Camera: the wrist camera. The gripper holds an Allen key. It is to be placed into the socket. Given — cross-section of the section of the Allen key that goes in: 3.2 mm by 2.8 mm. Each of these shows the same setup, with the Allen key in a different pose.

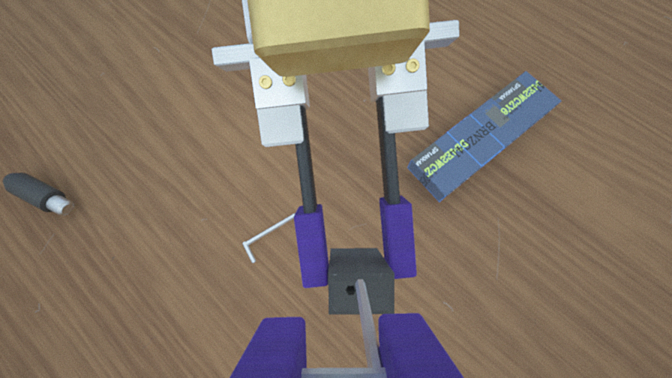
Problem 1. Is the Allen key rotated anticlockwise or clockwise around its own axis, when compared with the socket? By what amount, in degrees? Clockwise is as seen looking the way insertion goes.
clockwise, 0.2°

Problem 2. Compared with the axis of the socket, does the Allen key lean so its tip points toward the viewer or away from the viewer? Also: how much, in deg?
toward, 7.8°

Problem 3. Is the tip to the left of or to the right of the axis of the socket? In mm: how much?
right, 3.6 mm

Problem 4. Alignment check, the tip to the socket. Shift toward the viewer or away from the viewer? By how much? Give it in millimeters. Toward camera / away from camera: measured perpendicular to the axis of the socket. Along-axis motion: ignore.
away, 3.7 mm
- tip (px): x=360, y=283

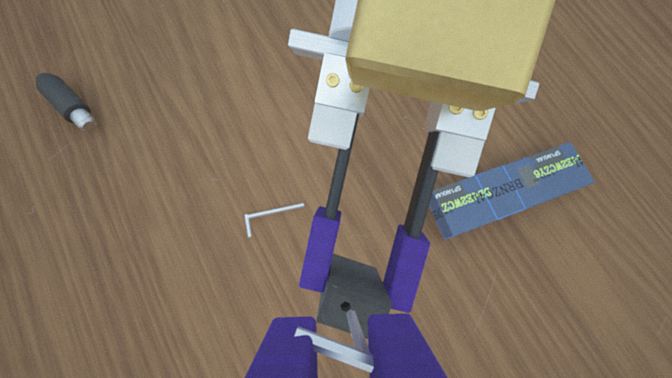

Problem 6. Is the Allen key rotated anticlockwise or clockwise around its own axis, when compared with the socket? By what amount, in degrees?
clockwise, 1.3°

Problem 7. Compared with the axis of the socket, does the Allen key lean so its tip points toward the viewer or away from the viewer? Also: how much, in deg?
away, 11.1°

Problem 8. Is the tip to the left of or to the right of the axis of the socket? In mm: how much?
right, 1.7 mm

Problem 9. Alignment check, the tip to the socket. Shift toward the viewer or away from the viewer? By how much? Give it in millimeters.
toward, 0.6 mm
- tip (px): x=351, y=314

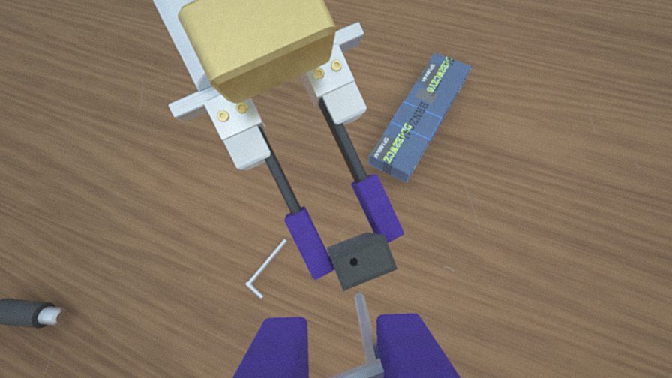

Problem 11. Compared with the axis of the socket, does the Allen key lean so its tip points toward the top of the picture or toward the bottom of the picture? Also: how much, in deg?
up, 6.3°

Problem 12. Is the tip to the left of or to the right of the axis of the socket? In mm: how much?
left, 0.6 mm

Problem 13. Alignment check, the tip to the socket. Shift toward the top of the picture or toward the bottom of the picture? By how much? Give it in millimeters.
up, 9.1 mm
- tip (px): x=359, y=296
